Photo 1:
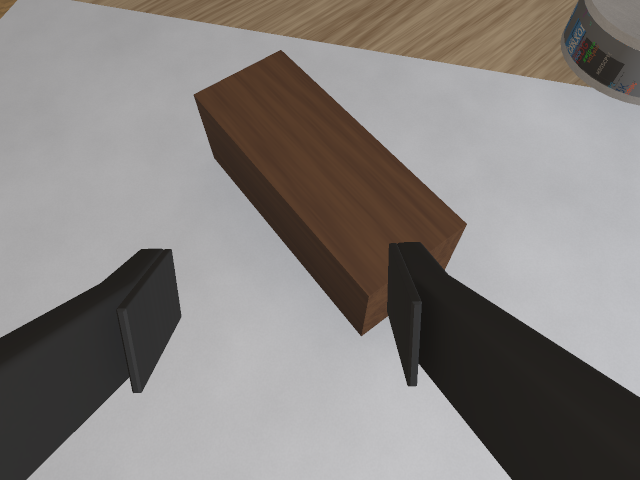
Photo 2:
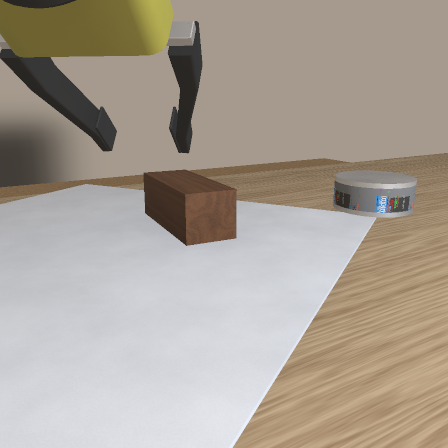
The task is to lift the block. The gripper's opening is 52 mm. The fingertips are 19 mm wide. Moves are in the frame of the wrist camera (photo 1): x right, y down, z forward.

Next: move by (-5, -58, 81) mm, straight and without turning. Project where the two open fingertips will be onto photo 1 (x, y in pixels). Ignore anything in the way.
(223, 125) and (348, 122)

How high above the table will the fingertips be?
44 mm

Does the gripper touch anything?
Yes
